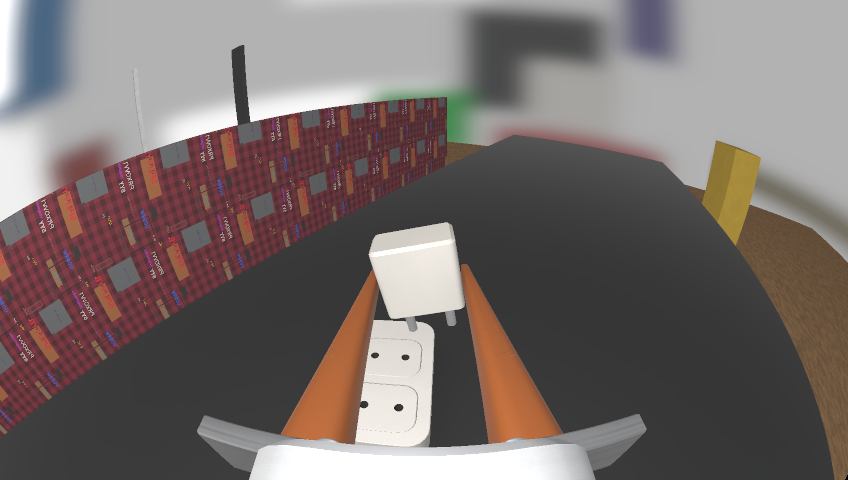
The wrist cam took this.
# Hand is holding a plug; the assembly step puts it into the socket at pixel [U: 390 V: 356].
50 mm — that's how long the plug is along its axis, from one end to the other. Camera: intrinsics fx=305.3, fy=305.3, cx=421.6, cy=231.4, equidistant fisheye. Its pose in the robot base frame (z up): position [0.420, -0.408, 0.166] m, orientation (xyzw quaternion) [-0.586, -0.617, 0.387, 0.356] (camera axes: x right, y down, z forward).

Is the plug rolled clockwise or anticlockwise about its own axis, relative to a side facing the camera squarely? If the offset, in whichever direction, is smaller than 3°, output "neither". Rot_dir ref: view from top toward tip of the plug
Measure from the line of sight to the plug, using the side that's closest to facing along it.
clockwise

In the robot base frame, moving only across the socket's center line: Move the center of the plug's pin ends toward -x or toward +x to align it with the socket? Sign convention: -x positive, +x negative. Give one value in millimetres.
14.2

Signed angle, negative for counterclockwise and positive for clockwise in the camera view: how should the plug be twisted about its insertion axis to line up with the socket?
4°

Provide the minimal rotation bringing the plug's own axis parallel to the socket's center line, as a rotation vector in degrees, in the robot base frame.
[-10, -1, 0]

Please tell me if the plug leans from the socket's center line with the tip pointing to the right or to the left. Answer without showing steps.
right

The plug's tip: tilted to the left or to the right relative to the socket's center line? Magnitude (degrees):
right, 10°

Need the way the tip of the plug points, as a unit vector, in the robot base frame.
[-0.01, 0.18, -0.98]

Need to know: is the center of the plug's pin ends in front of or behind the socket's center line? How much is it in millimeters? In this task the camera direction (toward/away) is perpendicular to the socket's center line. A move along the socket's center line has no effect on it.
in front, 17.7 mm

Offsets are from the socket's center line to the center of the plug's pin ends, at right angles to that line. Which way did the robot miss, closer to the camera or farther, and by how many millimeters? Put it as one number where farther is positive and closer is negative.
-17.7 mm

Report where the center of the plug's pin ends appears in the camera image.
(432, 326)

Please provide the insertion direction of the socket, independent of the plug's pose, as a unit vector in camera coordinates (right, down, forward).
[0.01, 0.89, 0.45]

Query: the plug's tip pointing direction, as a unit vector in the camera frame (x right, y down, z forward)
[0.19, 0.88, 0.44]

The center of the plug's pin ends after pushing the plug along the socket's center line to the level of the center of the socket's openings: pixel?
(432, 376)

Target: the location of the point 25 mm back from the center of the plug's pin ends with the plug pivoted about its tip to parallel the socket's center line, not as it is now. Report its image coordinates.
(433, 286)

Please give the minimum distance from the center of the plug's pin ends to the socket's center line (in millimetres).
29.9 mm
